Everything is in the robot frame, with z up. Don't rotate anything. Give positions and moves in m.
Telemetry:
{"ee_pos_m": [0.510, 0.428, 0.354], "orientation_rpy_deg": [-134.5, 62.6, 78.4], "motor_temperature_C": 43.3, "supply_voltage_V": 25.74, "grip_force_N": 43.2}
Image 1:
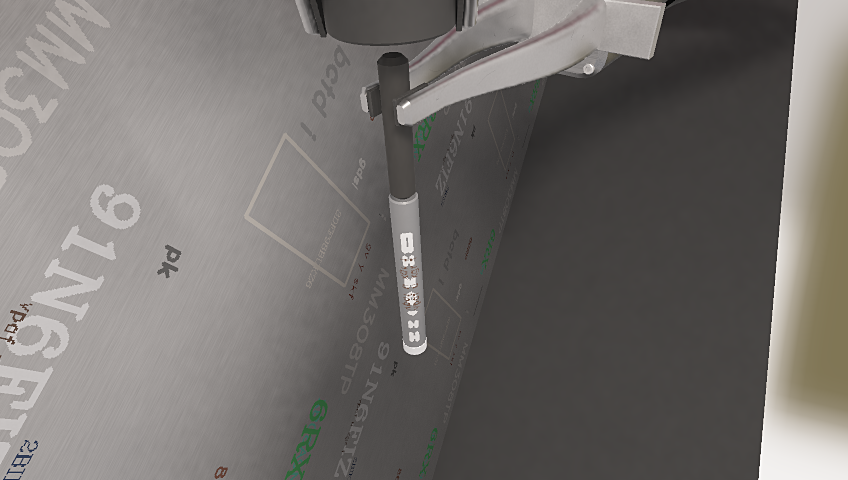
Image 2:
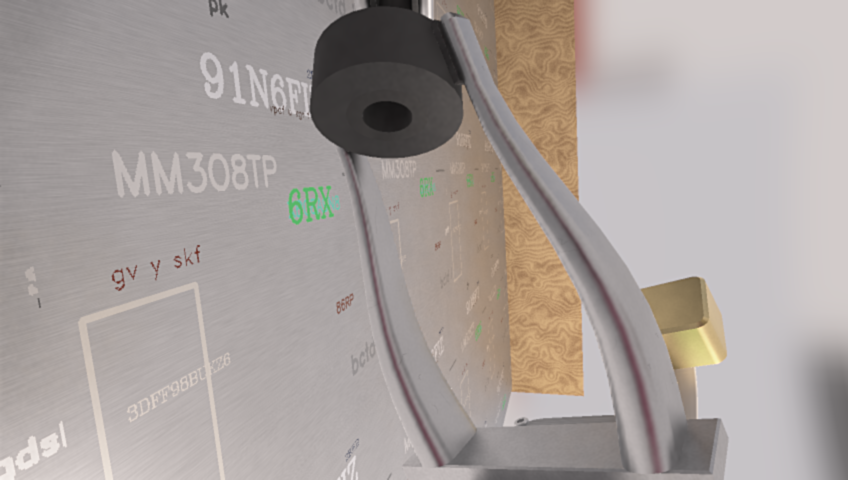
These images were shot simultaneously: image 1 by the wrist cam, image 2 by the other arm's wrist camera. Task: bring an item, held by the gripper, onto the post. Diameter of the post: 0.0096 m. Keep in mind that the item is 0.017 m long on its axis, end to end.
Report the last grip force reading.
43.2 N
